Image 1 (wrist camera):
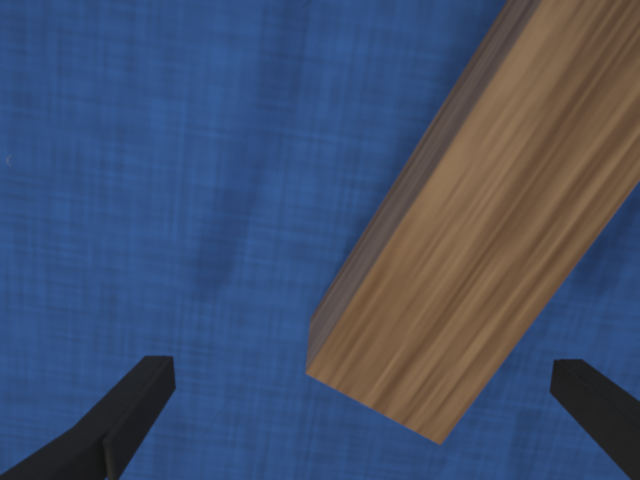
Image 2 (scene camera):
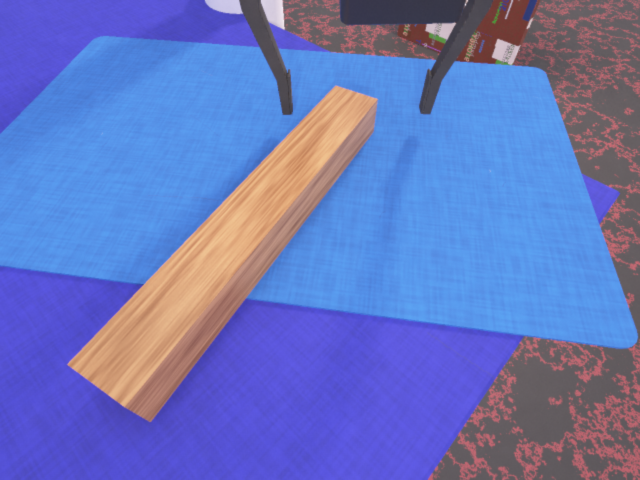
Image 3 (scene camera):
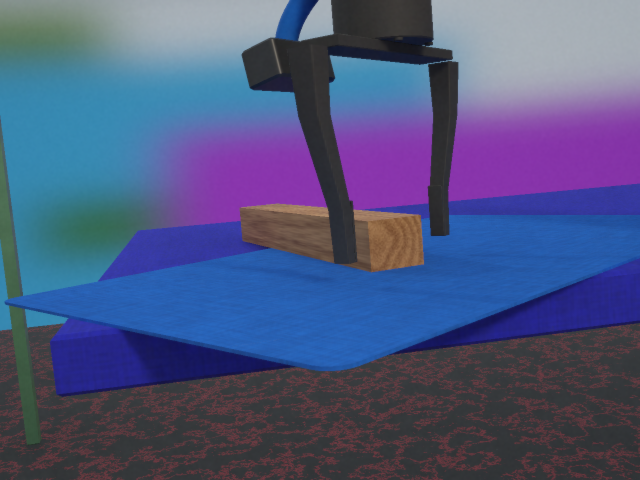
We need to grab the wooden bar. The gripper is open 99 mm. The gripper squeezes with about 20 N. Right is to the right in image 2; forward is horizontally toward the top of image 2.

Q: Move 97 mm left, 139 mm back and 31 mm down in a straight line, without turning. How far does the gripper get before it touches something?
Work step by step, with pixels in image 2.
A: Path of the gripper's tip: (356, 110) to (211, 287)
Height above the table: 12 mm to -18 mm
After 70 mm, a finger hits the table at (233, 178).
Answer: About 70 mm
